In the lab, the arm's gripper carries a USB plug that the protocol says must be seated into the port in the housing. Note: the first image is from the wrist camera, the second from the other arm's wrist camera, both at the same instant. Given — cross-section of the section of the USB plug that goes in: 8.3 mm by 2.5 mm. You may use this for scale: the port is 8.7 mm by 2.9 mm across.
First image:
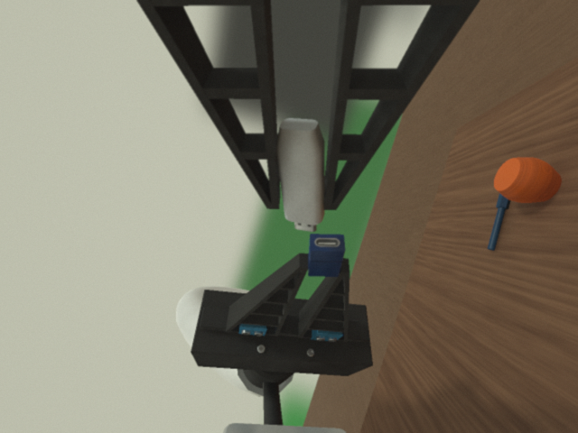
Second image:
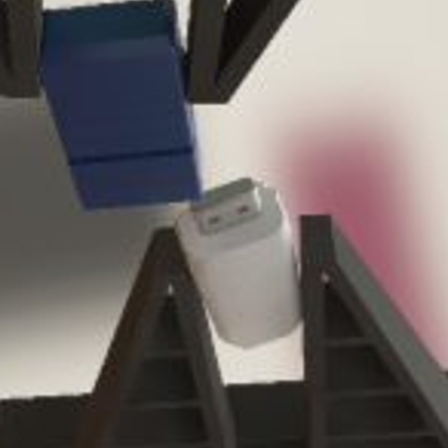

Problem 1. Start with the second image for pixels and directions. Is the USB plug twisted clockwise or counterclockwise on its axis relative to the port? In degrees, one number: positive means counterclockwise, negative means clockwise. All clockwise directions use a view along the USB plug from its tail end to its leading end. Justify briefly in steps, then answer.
Across its leading end, its midline runs from [188, 204] to [254, 181]
Matched to the port, that would run from [187, 197] to [256, 189]
So it's rolled about 14° clockwise
Answer: -14

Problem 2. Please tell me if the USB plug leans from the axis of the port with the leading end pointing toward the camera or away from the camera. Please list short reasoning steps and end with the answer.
Leading end at [221, 193]
30 mm back along its center line: [252, 293]
If it were straight, that would be at [240, 322]
The difference has a component of 25.0 px away from the camera
At about 6.17 px/mm, that's 25.0 / 6.17 = 4.1 mm
Its tail end leans asin(4.1 / 30) = 8° that way, so its leading end points toward the camera
Answer: Toward

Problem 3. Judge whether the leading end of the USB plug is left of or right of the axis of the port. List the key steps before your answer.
Leading end at [221, 193], port at [141, 178]
Gap along the axis ≈ 6.5 mm
Pushed straight in, it lands at [216, 158]
Its miss has a component of 77.0 px right
Scale that way ≈ 8.85 px/mm
Offset = 77.0 / 8.85 = 8.7 mm
Answer: Right

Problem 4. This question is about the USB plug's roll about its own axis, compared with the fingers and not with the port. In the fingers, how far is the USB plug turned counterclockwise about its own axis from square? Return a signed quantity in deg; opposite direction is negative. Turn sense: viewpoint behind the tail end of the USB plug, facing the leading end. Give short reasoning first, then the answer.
Across its leading end, its midline runs from [188, 204] to [254, 181]
Square in the fingers, that would run from [187, 197] to [256, 189]
So it's rolled about 14° clockwise
Answer: -14

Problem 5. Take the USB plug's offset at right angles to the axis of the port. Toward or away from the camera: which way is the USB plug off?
Away from the camera

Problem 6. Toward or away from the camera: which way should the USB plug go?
Toward the camera

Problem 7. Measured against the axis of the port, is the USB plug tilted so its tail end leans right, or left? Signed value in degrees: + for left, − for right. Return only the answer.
-5

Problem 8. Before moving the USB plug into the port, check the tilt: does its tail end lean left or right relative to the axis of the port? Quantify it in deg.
Right, 5°
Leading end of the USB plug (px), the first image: [305, 228]
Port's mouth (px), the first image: [327, 242]
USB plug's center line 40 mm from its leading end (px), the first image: [299, 130]
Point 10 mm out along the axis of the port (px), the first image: [329, 227]
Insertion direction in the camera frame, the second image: [-0.16, -0.65, -0.74]
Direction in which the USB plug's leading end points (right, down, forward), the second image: [-0.22, -0.53, -0.82]
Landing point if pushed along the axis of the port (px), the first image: [305, 237]
